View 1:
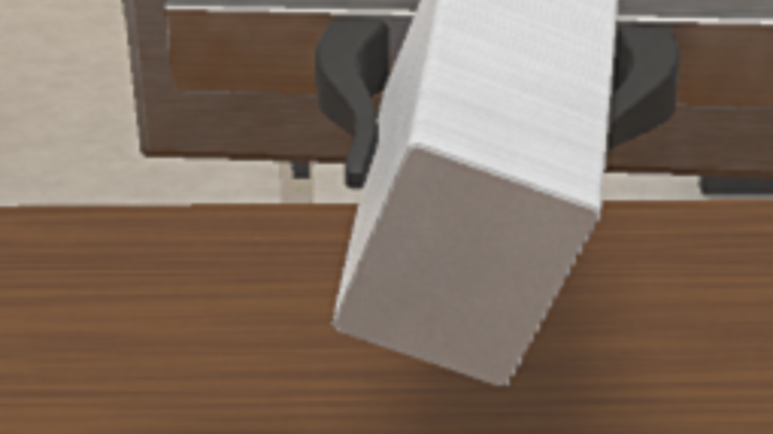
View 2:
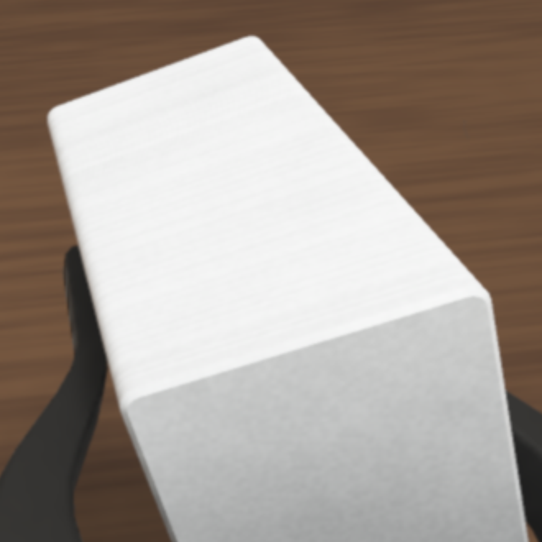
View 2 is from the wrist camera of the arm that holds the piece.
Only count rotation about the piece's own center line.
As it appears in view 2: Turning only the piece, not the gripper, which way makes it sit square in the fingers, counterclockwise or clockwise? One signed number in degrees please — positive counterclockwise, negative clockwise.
-22
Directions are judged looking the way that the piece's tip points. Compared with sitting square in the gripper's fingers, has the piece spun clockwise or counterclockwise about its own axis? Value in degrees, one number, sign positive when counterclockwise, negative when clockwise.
22
